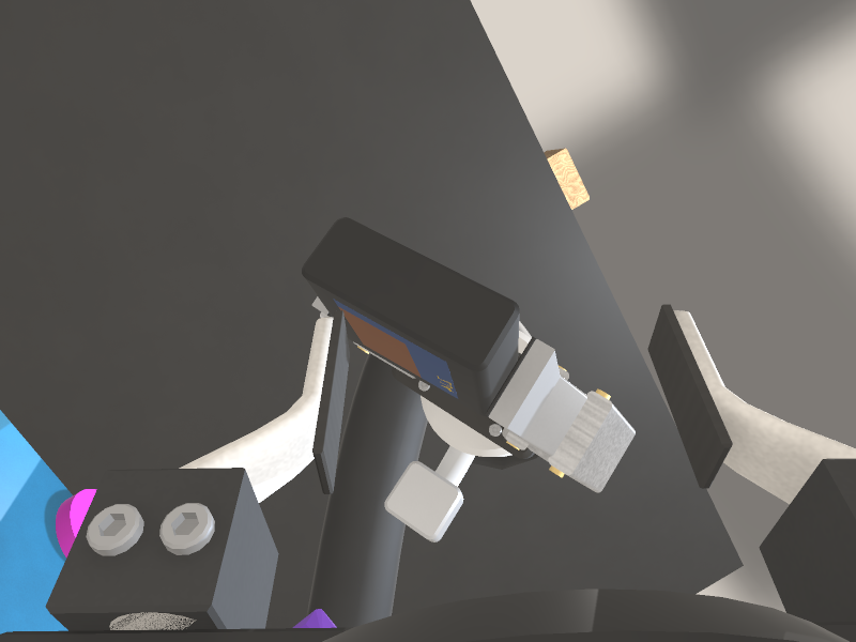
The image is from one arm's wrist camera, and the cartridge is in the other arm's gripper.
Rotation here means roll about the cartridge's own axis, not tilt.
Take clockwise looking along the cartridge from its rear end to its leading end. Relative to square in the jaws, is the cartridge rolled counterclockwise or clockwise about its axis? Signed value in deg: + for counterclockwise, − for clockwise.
-2
